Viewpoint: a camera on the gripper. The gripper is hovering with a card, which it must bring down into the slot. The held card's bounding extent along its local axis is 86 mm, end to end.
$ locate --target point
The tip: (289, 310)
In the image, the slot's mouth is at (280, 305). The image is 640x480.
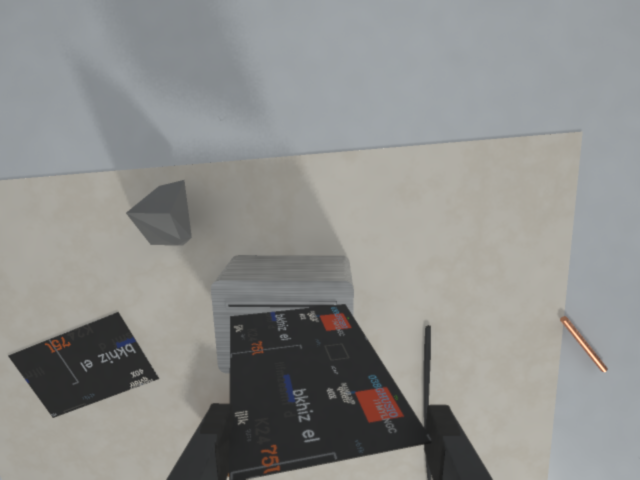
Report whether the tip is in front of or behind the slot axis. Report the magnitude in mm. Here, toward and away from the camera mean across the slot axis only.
In front, 8 mm
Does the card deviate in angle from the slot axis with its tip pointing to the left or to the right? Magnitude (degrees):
Left, 13.6 degrees
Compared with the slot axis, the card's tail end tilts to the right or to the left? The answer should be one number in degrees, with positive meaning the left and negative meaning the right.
-13.6
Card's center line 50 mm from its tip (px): (310, 375)
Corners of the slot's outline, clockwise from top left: (229, 304), (332, 304), (332, 307), (229, 307)
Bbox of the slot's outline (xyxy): [229, 304, 332, 307]
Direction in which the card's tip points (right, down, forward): [-0.22, -0.28, 0.93]
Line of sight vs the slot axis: 26.7 degrees
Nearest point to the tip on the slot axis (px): (276, 322)
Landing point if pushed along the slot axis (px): (293, 294)
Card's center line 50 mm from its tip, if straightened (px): (274, 376)
